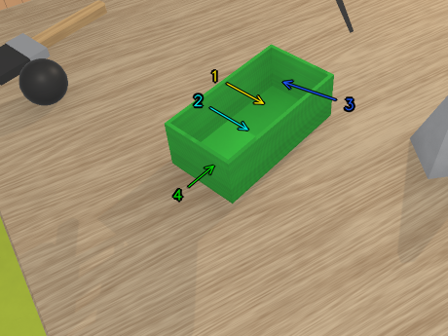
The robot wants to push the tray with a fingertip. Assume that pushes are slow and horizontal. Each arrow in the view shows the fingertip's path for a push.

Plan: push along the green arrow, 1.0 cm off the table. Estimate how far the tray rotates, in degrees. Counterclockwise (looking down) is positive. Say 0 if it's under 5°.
0
